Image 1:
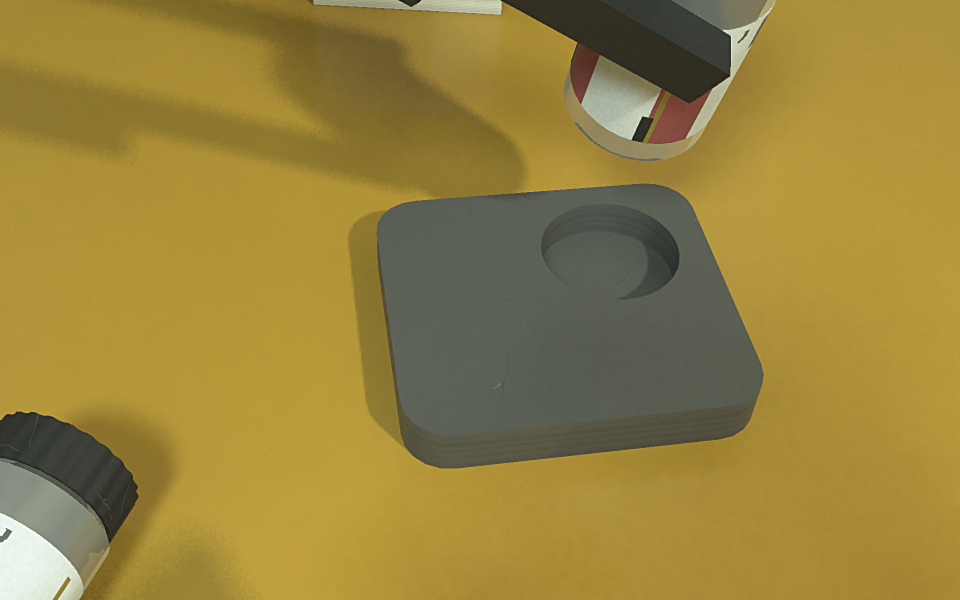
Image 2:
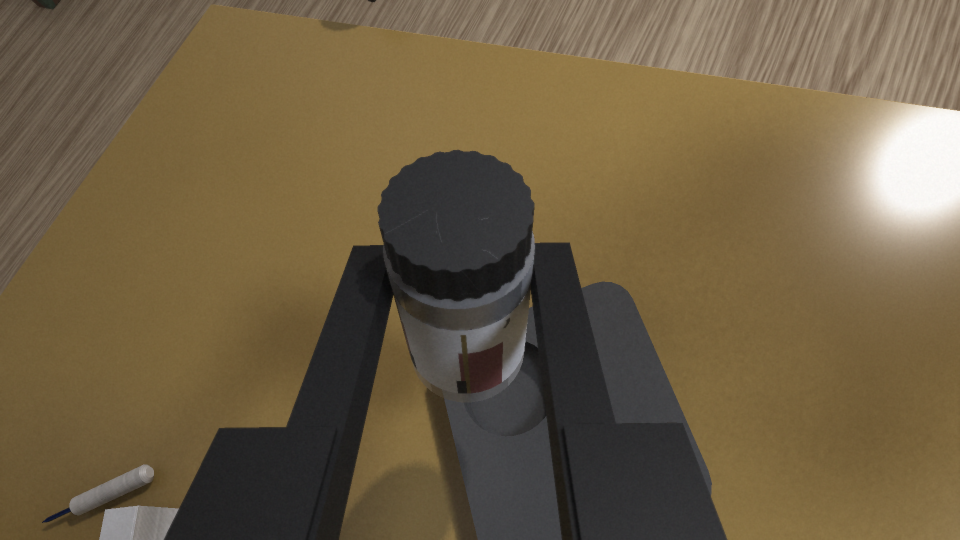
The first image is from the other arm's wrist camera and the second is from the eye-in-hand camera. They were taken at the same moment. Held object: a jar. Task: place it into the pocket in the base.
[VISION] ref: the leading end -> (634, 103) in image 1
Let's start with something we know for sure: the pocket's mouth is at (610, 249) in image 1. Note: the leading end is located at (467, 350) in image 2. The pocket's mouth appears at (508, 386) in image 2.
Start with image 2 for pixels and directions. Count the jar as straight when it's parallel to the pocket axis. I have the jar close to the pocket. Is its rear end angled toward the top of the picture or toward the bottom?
Top

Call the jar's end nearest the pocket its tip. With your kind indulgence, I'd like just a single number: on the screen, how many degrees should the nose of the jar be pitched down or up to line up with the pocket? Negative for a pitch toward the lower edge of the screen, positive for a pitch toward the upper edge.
+8°

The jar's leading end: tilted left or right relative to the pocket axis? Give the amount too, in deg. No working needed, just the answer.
16° left
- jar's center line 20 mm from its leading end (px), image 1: (656, 52)
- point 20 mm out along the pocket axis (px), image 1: (619, 195)
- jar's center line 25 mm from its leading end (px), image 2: (464, 313)
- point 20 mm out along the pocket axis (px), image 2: (494, 373)
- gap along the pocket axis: 49.9 mm
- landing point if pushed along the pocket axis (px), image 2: (506, 386)
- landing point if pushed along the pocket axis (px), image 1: (610, 248)
